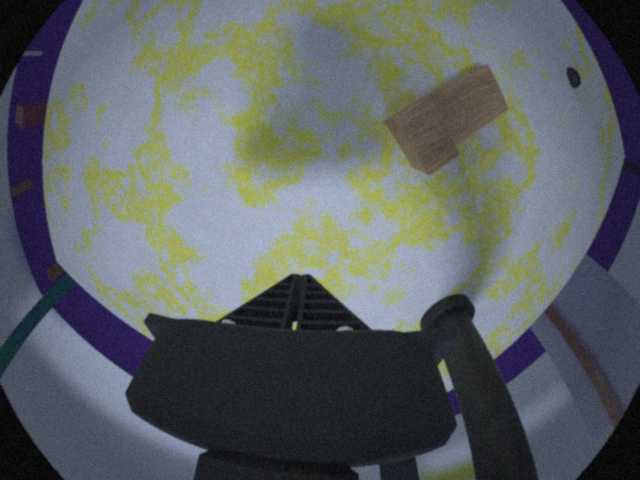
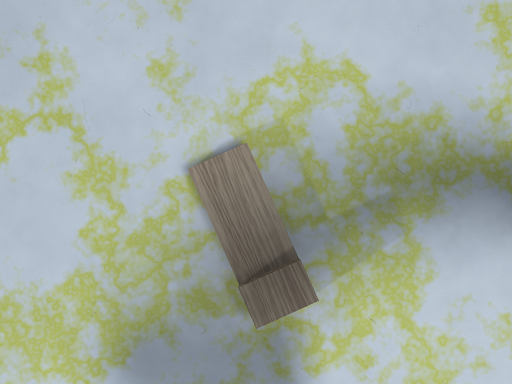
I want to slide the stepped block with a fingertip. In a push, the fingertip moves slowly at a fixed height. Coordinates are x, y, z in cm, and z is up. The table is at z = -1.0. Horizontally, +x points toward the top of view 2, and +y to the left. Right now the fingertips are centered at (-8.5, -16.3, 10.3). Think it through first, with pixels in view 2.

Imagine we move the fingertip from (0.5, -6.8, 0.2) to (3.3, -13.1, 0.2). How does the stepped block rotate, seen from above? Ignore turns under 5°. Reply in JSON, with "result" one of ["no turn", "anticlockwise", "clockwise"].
Center of mass: (258, 248)
Path: (221, 313) to (299, 277)
Looking along the push, its line passes 3.5 cm right of the center of mass.
Pushing on the right turns it counterclockwise.
Answer: {"result": "anticlockwise"}
